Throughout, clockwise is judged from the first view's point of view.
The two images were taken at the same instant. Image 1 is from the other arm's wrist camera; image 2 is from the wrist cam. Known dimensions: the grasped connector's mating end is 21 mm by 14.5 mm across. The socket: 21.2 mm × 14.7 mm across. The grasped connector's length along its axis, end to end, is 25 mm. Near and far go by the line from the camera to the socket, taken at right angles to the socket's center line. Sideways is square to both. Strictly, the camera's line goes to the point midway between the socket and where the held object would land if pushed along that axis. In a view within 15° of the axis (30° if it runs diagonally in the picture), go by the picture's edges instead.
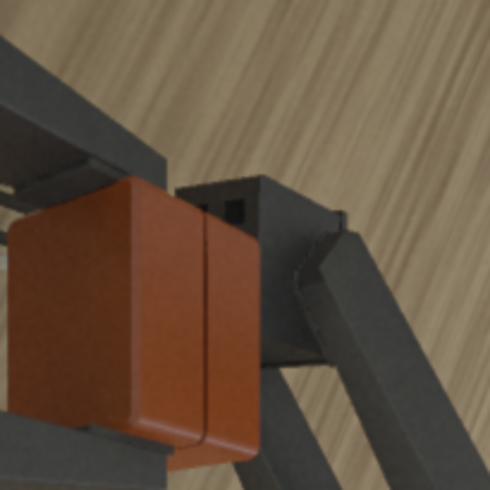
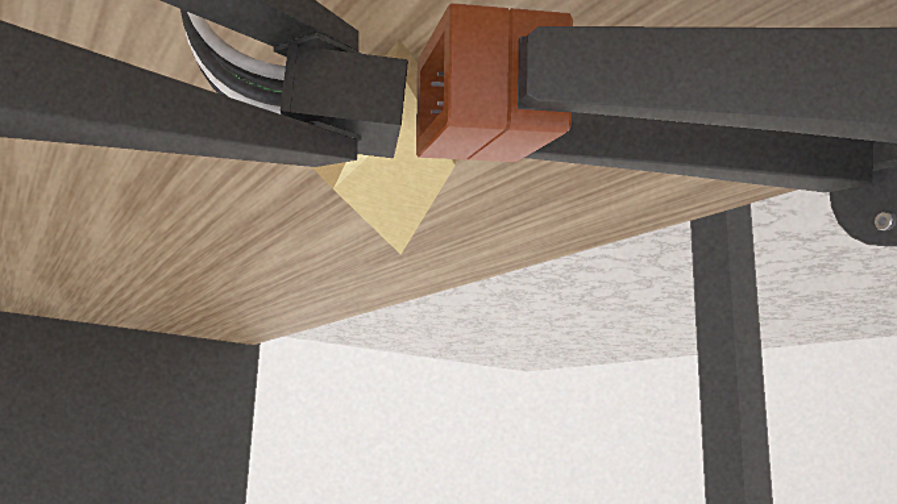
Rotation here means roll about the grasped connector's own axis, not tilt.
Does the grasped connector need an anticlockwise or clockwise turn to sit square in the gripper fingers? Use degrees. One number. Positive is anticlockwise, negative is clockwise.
+6

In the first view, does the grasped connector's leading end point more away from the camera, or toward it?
toward

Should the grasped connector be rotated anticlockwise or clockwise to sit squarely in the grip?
anticlockwise
